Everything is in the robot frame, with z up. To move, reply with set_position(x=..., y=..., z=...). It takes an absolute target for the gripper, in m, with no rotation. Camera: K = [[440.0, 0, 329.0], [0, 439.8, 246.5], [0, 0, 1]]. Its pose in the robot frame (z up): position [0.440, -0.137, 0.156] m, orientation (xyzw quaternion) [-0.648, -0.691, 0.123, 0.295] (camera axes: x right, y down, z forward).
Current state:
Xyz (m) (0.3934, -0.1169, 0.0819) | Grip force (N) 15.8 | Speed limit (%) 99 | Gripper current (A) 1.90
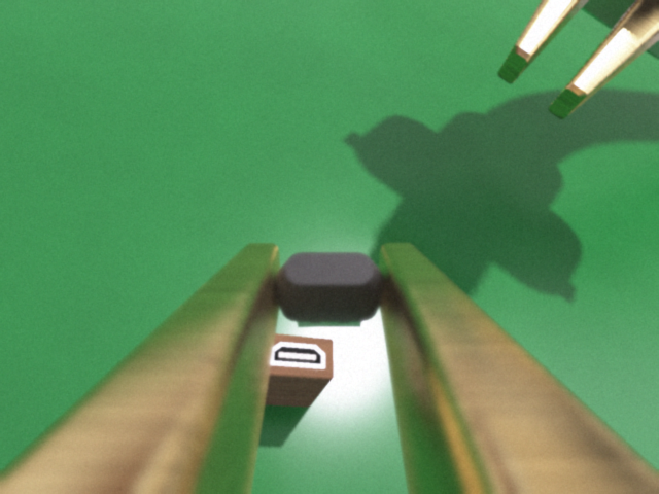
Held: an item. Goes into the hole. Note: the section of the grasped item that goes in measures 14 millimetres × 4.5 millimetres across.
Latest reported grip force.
15.8 N
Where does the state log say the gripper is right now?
(0.3934, -0.1169, 0.0819)
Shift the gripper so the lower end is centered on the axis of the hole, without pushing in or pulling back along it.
set_position(x=0.3883, y=-0.1171, z=0.0819)
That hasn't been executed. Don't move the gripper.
set_position(x=0.3934, y=-0.1169, z=0.0819)
